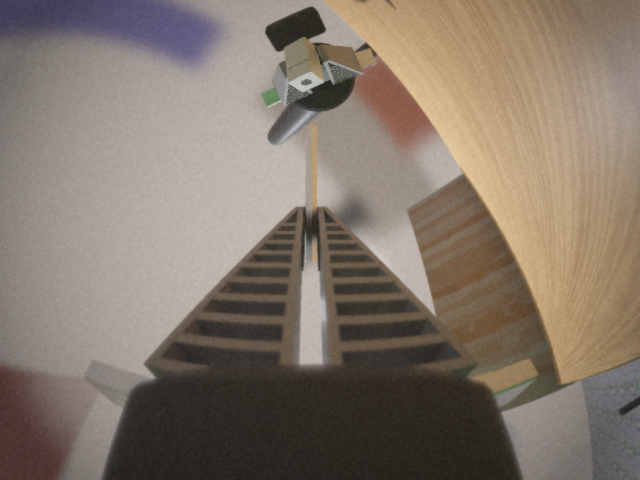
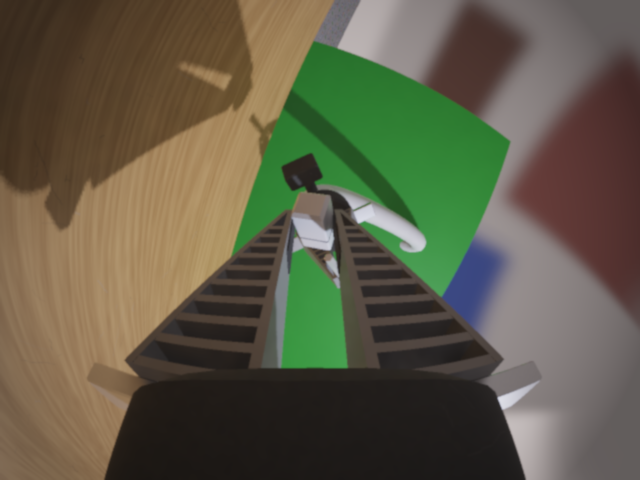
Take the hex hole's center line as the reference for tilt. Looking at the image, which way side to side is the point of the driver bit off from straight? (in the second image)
Left

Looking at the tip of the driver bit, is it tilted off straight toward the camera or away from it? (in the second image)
Toward

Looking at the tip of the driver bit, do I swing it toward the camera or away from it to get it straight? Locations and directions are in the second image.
Away

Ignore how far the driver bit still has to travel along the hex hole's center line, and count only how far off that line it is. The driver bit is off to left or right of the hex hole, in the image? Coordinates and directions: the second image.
Right
